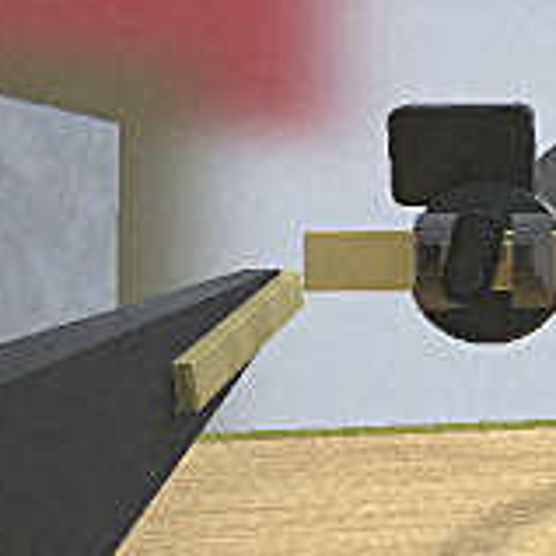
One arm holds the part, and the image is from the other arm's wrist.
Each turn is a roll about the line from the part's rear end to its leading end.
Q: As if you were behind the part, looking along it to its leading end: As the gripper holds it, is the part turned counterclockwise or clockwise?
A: counterclockwise
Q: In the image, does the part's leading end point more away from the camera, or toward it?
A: toward
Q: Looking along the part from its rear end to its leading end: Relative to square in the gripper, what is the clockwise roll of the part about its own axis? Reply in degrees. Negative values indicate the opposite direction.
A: -12
